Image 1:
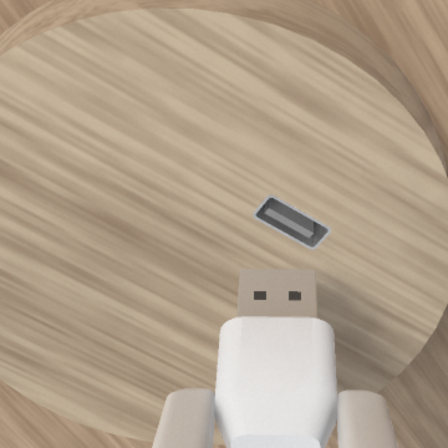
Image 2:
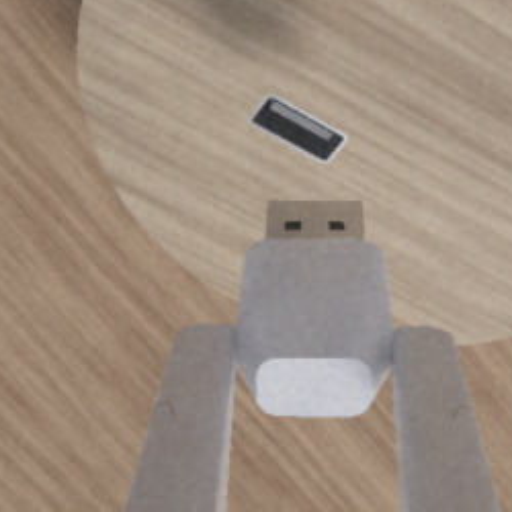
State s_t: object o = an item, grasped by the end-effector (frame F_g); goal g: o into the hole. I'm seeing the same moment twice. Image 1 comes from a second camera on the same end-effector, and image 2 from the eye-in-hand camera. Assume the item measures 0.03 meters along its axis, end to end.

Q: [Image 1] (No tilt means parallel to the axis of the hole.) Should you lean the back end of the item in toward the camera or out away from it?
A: toward
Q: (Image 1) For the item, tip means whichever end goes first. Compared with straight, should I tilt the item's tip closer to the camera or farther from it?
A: Farther from the camera.
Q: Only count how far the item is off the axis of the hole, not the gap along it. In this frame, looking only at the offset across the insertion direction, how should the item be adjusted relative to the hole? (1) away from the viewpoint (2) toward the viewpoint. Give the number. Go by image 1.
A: 1
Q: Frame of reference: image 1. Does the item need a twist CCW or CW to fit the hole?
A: It needs a 34° twist CW.
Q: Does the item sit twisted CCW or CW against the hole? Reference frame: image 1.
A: It sits twisted 34° CCW.
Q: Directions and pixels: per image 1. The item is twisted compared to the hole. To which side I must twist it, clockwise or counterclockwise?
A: Clockwise
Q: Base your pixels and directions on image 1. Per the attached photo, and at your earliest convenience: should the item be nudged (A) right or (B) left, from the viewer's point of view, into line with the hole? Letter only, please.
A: A
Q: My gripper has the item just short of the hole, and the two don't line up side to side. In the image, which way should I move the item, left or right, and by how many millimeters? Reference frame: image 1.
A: Right, 2.2 mm
